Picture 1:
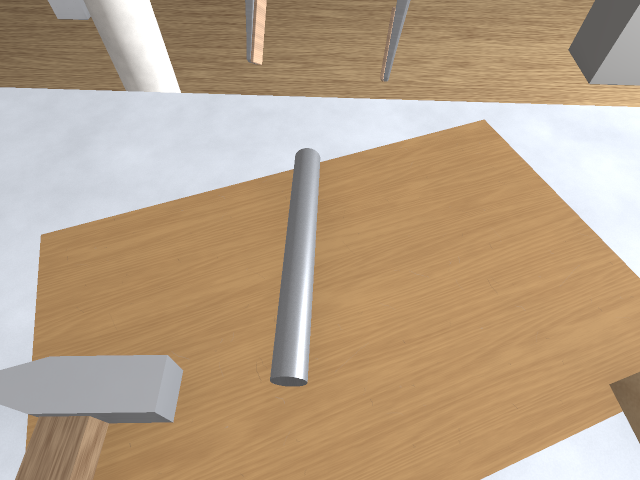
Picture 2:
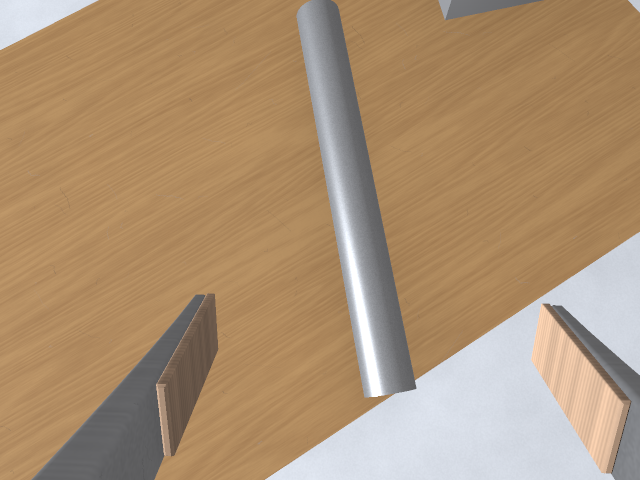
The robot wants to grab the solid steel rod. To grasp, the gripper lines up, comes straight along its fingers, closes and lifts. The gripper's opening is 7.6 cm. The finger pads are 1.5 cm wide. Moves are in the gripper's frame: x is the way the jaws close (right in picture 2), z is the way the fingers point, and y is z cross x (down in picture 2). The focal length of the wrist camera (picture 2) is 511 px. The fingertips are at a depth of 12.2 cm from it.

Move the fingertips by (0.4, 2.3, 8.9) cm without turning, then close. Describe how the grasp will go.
It swings in the fingers, since they grip too far from its center of mass.

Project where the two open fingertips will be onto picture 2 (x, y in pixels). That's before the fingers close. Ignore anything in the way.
(277, 267) and (458, 272)

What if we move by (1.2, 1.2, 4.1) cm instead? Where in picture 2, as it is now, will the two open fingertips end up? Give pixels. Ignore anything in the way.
(285, 293) and (521, 300)

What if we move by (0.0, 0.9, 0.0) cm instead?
(219, 354) and (529, 364)
